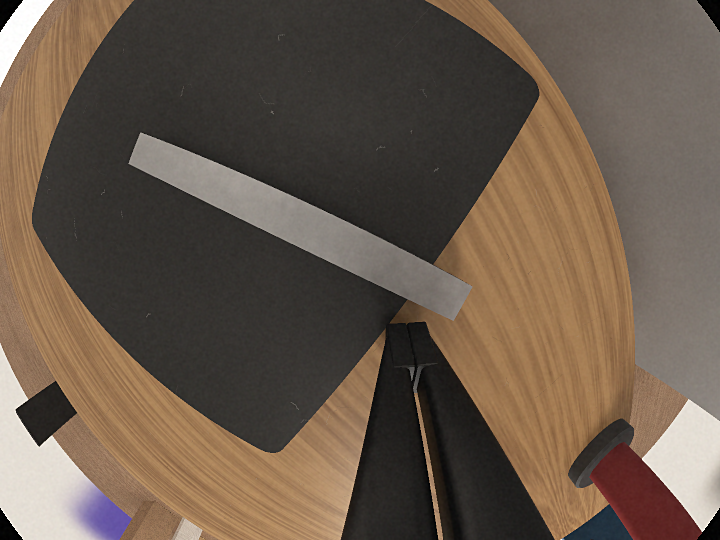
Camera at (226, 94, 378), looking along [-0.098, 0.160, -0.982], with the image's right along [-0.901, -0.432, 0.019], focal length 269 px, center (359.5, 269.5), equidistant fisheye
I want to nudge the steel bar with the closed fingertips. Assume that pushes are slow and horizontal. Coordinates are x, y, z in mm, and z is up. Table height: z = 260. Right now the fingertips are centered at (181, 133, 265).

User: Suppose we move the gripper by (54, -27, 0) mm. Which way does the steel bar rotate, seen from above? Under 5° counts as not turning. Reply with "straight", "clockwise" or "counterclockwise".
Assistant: counterclockwise
